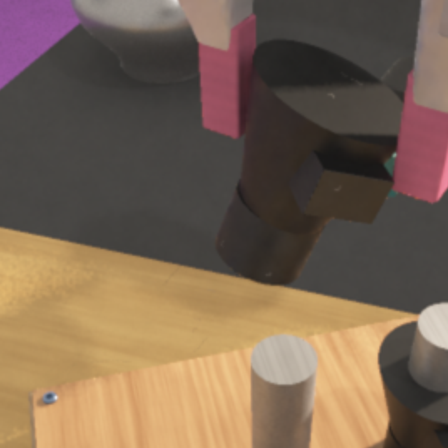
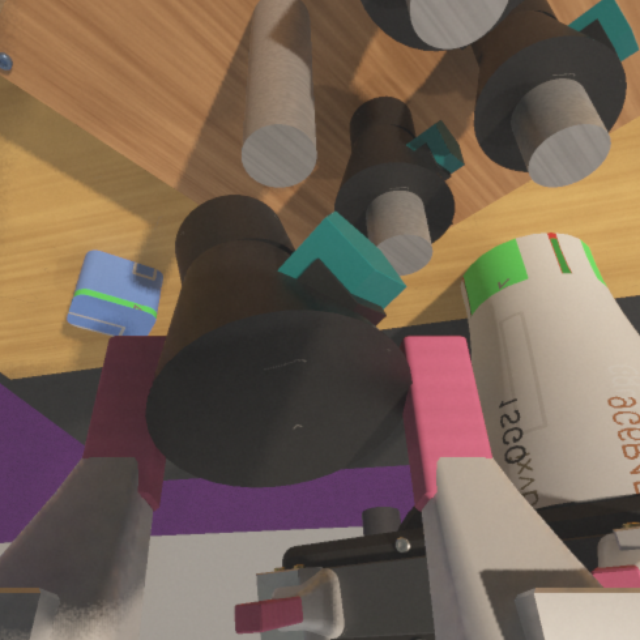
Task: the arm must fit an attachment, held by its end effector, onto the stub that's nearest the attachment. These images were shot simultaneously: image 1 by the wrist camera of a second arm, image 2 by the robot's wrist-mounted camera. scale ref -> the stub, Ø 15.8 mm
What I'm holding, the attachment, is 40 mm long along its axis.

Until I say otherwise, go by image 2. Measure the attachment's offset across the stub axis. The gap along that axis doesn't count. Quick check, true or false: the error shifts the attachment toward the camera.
True

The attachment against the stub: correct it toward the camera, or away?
away

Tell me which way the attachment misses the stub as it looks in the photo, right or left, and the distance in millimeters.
Left, 8 millimeters

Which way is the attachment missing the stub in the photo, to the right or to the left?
It's missing it to the left.

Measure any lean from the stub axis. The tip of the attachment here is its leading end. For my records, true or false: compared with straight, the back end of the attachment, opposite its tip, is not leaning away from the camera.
True

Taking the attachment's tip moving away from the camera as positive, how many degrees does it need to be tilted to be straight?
-15°

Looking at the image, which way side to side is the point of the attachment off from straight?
Left

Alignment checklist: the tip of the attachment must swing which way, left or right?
right
